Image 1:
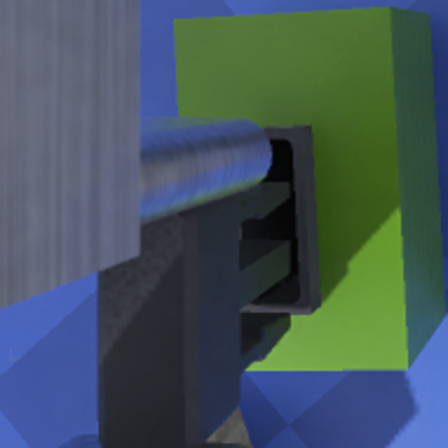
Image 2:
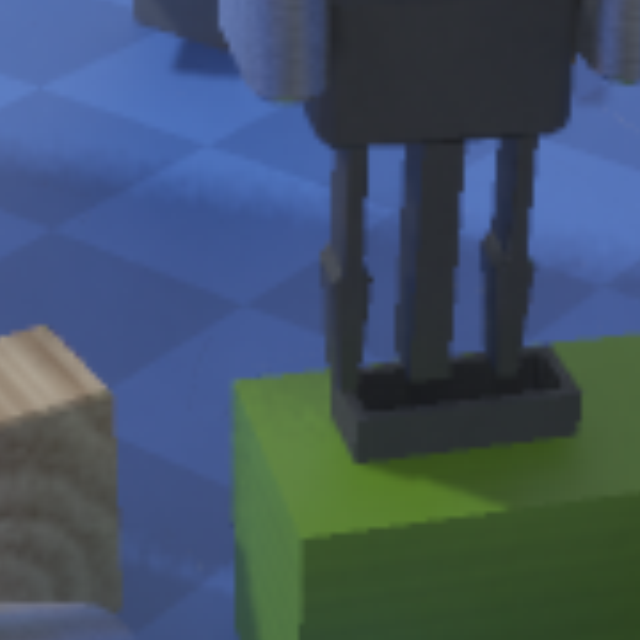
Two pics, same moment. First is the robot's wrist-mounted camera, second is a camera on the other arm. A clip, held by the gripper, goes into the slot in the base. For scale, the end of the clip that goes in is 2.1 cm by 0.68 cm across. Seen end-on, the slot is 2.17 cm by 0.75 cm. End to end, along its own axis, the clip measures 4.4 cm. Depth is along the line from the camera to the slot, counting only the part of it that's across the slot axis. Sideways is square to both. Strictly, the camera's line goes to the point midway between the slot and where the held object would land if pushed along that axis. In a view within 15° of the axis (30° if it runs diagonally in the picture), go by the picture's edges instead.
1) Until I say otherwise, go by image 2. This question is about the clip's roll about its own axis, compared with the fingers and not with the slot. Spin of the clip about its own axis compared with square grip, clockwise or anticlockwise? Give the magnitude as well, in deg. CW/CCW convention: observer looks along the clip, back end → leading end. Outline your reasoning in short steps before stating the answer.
Across its leading end, its midline runs from [331, 374] to [508, 357]
Square in the fingers, that would run from [331, 373] to [509, 357]
So it's rolled about 0°
Final answer: 0 deg

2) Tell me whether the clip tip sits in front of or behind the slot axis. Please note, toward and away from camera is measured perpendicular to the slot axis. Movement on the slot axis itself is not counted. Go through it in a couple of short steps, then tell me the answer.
Image 2: leading end at [421, 365], slot at [456, 381]
Image 1: leading end at [264, 255], slot at [268, 221]
Let g be the gap along the axis, d the offset away from image 2's camera, and s the offset to the right in image 2
s ≈ -3.8 mm
In image 2 it looks 1.4 mm out along the axis: 0.85 g + 0.52 d = 1.4
In image 1 it looks 3.7 mm across the axis (down is positive): -0.66 d - 0.75 s = 3.7
Solving: g = 2.4 mm, d = -1.3 mm
Final answer: In front

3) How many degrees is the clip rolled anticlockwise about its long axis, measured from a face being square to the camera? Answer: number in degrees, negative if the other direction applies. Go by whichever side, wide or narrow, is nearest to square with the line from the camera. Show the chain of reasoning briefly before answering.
Across its leading end, its midline runs from [331, 374] to [508, 357]
Square to the camera, that would run from [329, 360] to [512, 371]
So it's rolled about 16° anticlockwise
Final answer: +16

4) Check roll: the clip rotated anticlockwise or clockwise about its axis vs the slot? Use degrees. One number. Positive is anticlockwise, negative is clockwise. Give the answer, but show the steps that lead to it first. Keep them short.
Across its leading end, its midline runs from [331, 374] to [508, 357]
Matched to the slot, that would run from [332, 376] to [507, 355]
So it's rolled about 3° clockwise
Final answer: -3

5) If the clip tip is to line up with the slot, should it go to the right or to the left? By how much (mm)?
3.8 mm right

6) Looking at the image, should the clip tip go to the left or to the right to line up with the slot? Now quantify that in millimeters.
3.8 mm right

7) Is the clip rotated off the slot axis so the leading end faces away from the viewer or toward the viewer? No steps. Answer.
Away

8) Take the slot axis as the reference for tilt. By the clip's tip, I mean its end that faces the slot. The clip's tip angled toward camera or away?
away

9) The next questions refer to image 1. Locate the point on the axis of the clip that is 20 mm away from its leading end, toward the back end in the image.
[219, 284]

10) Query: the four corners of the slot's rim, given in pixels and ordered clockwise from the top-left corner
[236, 140], [292, 137], [300, 304], [244, 305]

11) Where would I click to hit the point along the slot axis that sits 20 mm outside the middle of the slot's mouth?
[218, 245]

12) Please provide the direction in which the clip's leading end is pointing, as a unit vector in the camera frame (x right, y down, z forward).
[0.13, 0.00, 0.99]

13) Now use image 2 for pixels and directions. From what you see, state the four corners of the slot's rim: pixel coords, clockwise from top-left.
[346, 375], [542, 351], [566, 388], [365, 412]

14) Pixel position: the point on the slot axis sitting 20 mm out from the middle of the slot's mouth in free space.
[466, 210]

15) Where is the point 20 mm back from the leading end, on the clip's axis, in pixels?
[431, 196]

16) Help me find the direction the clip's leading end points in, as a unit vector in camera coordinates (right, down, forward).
[-0.05, 0.79, 0.61]

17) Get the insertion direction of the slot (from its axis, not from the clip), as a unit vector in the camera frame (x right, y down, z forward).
[-0.04, 0.82, 0.58]

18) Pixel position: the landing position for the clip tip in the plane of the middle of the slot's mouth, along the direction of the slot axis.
[419, 385]

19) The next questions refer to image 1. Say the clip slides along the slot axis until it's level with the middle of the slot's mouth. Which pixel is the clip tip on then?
[270, 252]
